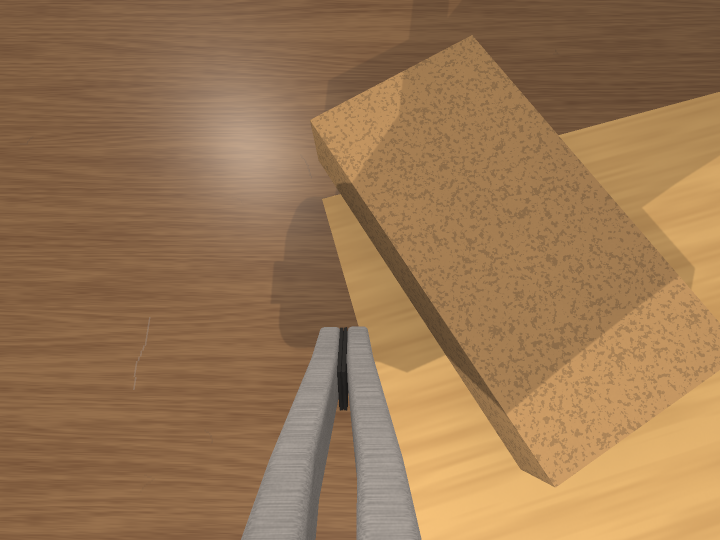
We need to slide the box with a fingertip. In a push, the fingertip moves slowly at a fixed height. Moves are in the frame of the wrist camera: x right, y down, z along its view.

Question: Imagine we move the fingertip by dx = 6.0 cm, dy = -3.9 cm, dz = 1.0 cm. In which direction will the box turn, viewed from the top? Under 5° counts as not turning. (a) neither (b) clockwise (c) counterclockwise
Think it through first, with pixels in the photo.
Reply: The push goes from (344, 345) to (472, 258).
In the photo, it goes mostly right.
The center of mass is at (494, 239).
The push's line passes through the center of mass.
Pushing right, through the center of mass, slides it with almost no turn.
Answer: a
